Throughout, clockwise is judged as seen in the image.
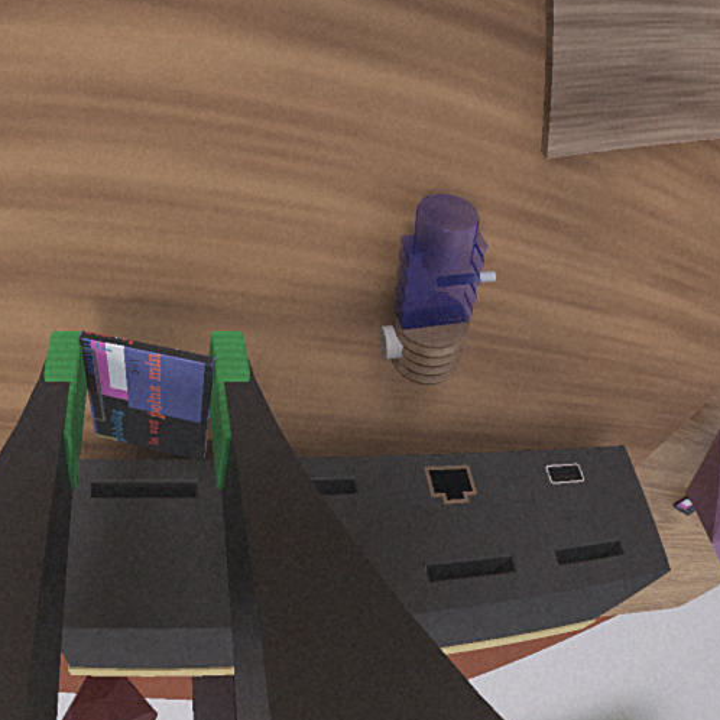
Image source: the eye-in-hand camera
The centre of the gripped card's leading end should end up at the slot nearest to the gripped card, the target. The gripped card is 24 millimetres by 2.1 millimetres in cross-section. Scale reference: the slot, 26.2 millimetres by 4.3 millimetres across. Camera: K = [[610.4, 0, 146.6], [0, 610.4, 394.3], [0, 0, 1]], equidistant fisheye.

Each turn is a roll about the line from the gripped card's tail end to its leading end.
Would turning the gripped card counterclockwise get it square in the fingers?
Yes
